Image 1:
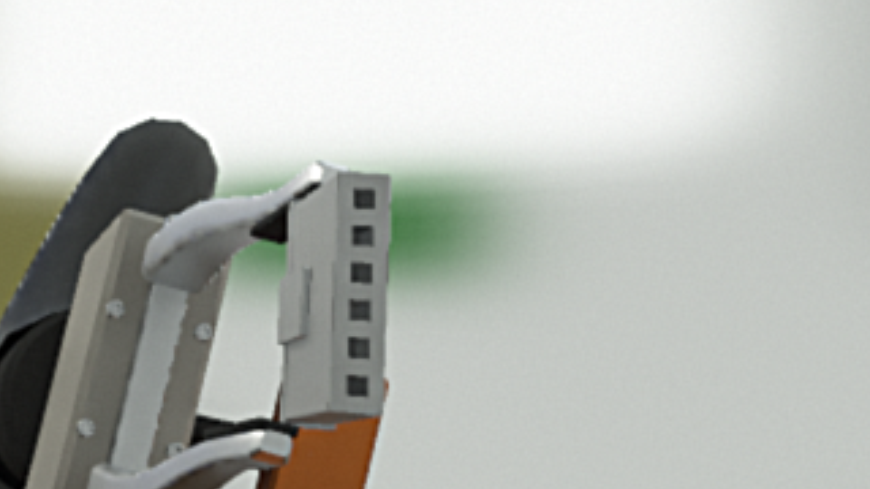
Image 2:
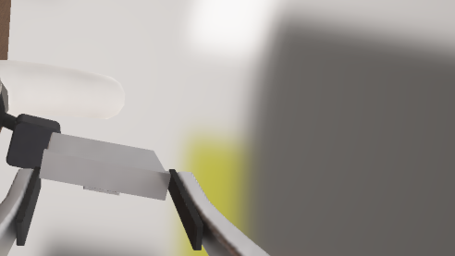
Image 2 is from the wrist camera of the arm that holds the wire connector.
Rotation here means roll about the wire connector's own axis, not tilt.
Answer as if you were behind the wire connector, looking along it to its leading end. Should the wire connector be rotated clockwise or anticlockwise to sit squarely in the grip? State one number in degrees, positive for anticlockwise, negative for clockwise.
10.2
